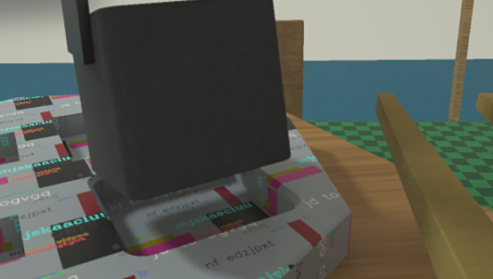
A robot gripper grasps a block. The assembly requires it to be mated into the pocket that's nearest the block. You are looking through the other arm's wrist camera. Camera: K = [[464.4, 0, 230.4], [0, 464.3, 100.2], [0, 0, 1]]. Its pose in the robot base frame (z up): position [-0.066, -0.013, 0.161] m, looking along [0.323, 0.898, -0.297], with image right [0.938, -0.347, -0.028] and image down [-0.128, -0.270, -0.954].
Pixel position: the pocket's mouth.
x=188, y=188
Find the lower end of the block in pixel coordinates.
x=186, y=163
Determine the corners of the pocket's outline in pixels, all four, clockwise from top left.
x=89, y=176, x=223, y=145, x=302, y=203, x=133, y=257
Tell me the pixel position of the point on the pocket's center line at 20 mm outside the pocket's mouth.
x=185, y=136
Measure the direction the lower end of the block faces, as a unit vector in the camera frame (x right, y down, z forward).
[0.13, 0.98, 0.12]
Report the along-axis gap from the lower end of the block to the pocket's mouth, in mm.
9.8 mm
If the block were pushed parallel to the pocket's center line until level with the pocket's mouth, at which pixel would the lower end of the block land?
x=187, y=188
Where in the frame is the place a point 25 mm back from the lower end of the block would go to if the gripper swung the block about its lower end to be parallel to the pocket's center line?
x=181, y=94
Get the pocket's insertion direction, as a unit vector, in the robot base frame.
[0.00, 0.00, -1.00]
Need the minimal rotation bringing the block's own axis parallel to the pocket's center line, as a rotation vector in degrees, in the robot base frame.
[12, 2, 0]
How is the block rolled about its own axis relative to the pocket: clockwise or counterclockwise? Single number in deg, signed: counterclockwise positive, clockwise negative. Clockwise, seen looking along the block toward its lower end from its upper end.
+2
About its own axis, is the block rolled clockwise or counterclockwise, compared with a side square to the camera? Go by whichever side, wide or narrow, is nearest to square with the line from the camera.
Counterclockwise
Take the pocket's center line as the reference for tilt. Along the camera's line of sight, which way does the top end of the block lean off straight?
Away from the camera
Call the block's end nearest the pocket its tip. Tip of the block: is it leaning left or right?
Right.
